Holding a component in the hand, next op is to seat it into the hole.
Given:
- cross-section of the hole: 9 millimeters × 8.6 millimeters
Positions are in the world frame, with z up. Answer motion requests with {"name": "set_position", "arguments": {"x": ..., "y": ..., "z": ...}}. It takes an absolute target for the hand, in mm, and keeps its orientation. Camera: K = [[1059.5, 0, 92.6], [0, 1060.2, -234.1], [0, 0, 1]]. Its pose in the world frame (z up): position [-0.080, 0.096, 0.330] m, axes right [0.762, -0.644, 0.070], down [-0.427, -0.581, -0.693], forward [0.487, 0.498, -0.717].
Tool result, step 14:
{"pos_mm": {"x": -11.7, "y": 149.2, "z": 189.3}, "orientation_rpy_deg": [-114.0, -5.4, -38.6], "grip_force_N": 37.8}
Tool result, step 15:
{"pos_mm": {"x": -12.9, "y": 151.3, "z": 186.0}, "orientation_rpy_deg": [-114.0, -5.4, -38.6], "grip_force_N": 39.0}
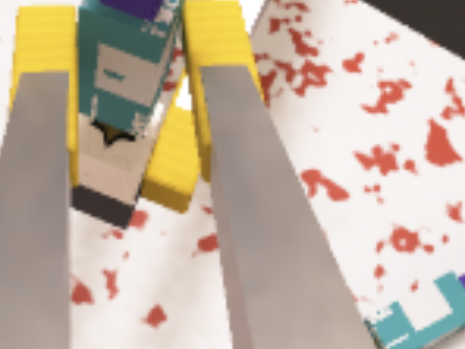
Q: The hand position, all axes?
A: {"x": -12.9, "y": 151.3, "z": 186.0}

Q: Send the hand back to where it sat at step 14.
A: {"name": "set_position", "arguments": {"x": -11.7, "y": 149.2, "z": 189.3}}
